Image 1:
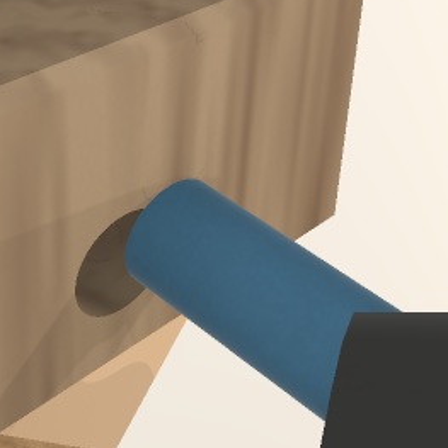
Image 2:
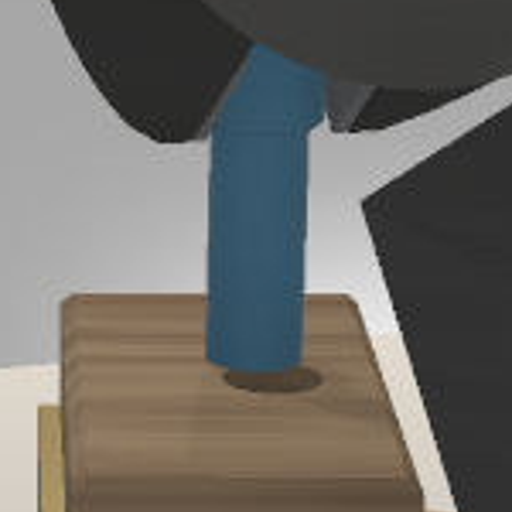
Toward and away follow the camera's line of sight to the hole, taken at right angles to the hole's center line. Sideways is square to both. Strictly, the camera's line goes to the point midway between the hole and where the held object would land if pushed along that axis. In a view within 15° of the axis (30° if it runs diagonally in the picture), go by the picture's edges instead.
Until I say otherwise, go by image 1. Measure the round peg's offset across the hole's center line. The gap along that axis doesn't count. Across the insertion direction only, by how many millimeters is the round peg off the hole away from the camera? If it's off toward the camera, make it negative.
+1.9 mm
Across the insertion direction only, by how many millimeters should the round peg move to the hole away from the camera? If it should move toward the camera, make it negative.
-1.9 mm
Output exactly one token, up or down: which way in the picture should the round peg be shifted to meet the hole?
down
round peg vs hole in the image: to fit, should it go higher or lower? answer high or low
low
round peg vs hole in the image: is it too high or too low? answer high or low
high
